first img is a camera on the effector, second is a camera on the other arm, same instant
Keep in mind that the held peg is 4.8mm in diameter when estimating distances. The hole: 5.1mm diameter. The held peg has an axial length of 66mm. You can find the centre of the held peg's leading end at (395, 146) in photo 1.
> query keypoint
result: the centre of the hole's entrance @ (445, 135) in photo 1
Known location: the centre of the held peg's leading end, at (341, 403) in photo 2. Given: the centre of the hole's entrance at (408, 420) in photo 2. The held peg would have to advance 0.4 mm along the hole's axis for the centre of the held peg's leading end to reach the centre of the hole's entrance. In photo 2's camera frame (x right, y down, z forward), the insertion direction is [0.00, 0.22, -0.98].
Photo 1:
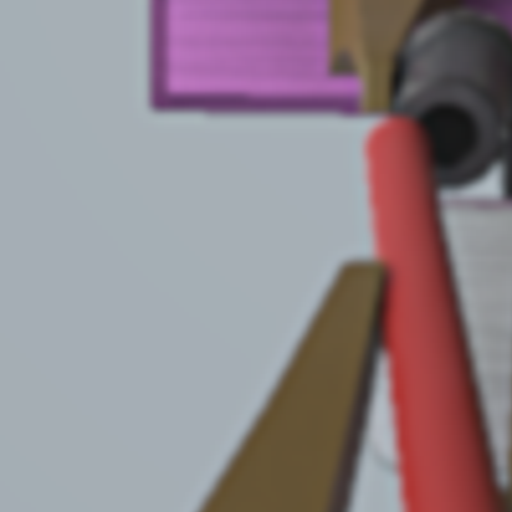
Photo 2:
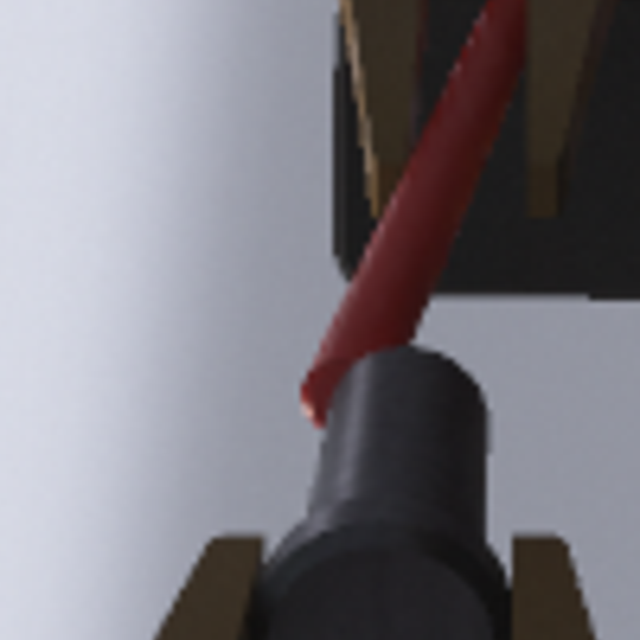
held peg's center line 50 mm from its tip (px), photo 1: (442, 435)
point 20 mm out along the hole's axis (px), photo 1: (426, 195)
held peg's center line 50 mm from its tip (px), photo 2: (481, 87)
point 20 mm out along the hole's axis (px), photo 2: (423, 294)
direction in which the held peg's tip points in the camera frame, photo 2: [-0.13, 0.31, -0.94]
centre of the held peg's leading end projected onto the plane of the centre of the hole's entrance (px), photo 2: (340, 406)
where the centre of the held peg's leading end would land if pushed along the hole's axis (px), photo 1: (396, 144)
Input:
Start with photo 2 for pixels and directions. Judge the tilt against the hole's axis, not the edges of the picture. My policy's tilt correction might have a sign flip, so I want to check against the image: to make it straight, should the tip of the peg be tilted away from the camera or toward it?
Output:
The tip should be tilted toward the camera.
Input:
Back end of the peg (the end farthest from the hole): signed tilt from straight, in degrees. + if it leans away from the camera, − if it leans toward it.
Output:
-6°
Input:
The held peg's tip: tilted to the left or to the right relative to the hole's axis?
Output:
left
